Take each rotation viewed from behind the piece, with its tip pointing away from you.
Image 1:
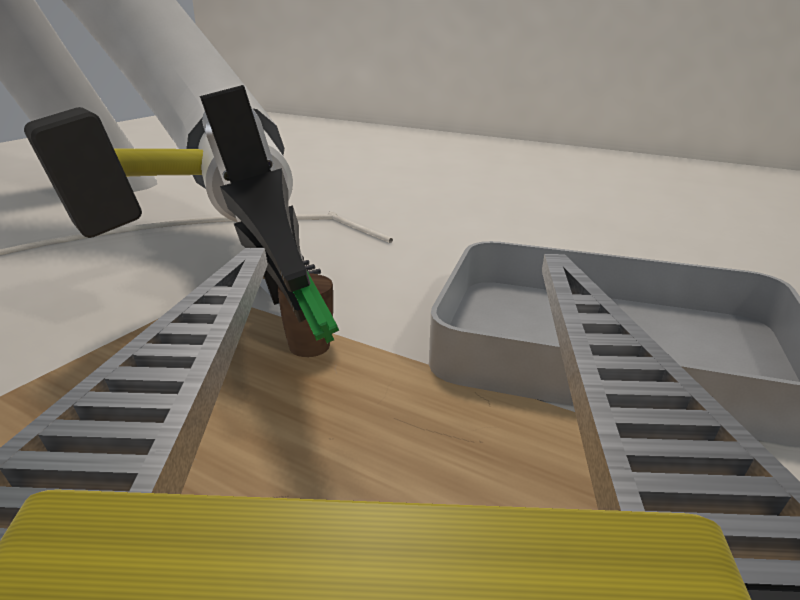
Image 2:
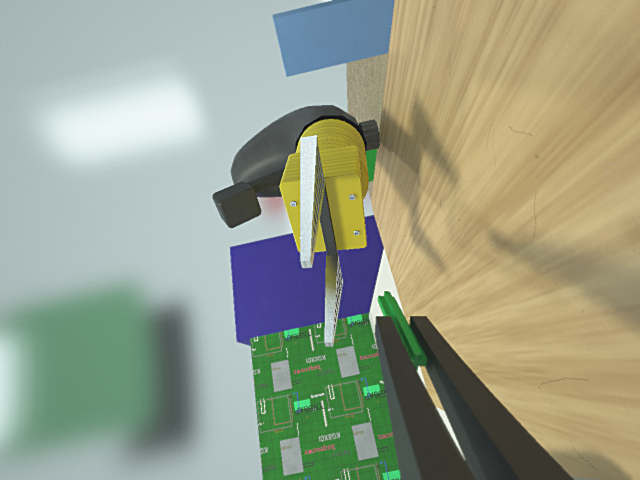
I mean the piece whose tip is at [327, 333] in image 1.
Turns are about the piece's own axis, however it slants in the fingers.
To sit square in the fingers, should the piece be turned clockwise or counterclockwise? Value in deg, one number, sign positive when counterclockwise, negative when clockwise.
5
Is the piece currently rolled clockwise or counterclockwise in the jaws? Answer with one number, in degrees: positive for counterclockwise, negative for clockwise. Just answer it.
-5
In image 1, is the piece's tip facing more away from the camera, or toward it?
toward
